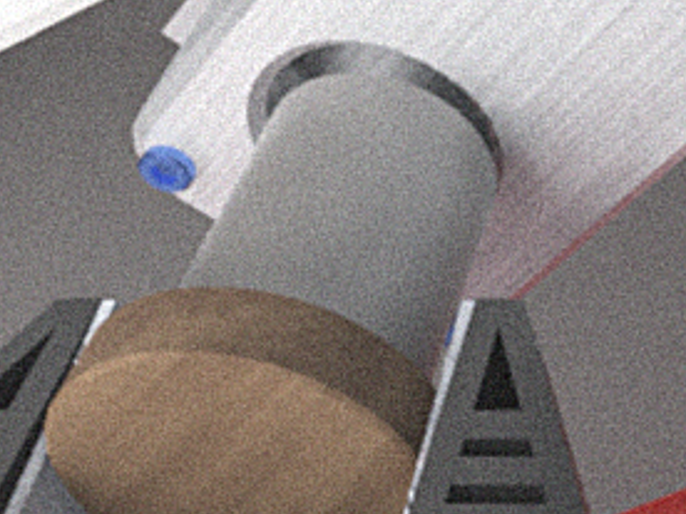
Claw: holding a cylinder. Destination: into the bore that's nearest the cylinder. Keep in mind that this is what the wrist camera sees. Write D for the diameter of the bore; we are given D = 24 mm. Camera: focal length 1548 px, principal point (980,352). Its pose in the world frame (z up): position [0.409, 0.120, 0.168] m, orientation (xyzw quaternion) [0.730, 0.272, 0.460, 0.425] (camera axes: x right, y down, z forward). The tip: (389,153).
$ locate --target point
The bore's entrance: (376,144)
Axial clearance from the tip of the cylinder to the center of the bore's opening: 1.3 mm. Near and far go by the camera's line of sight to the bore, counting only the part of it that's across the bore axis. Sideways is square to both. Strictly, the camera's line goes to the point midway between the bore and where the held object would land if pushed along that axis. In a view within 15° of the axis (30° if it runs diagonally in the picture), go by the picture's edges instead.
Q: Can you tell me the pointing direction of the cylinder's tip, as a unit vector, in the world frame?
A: [0.64, 0.08, -0.77]
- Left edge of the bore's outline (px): (264,96)
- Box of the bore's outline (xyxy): [262, 52, 488, 227]
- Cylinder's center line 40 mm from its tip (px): (269,425)
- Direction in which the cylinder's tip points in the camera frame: [0.00, -0.71, 0.71]
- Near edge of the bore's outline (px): (410,66)
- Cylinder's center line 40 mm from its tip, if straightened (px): (269,425)
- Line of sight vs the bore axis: 42.1 deg
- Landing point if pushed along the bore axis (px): (392,146)
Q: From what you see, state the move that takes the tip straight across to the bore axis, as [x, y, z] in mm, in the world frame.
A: [-0.9, -1.1, -0.8]
